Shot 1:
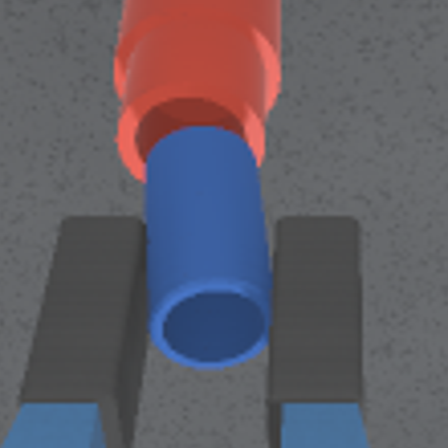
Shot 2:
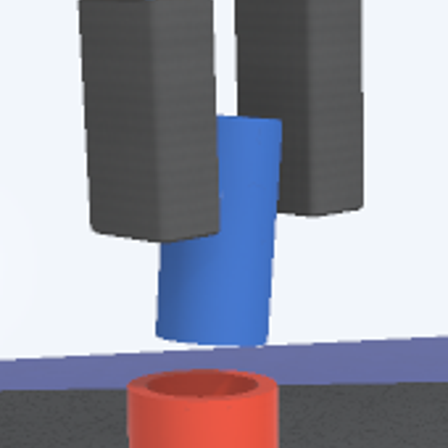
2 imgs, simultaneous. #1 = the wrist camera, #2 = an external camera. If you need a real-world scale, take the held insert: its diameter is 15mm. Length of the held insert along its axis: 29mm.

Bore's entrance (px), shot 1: (191, 142)
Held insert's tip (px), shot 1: (201, 171)
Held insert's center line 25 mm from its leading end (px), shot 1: (212, 303)
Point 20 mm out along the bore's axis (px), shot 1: (182, 241)
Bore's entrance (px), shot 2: (202, 384)
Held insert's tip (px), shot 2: (211, 338)
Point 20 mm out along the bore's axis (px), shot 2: (200, 233)
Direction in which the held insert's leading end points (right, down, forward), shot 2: [-0.07, 0.96, 0.26]
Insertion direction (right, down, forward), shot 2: [0.00, 0.94, 0.33]
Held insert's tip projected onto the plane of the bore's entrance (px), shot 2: (212, 383)
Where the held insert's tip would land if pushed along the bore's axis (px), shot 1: (203, 143)

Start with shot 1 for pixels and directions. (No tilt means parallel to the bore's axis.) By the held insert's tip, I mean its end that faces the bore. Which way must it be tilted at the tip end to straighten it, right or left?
right

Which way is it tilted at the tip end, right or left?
left
